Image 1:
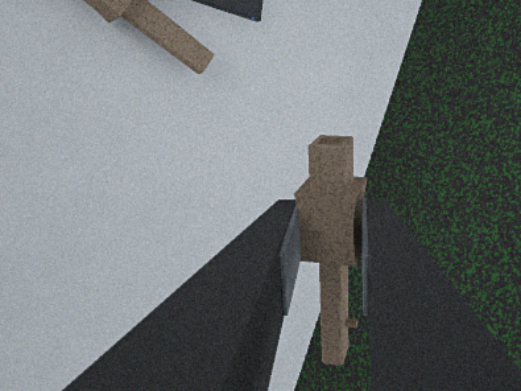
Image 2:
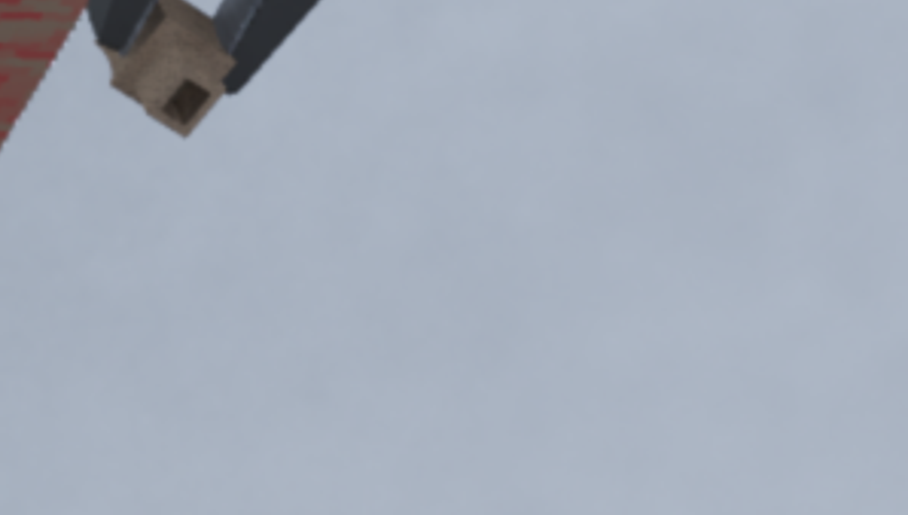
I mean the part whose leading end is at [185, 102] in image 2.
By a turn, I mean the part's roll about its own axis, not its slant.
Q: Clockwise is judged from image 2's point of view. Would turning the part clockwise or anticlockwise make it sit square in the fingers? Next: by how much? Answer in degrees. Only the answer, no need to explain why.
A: anticlockwise, 11°
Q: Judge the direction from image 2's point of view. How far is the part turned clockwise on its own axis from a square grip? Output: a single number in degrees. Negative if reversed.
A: 11
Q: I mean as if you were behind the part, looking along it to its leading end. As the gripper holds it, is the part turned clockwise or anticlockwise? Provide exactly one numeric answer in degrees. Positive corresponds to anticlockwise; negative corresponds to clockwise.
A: 11
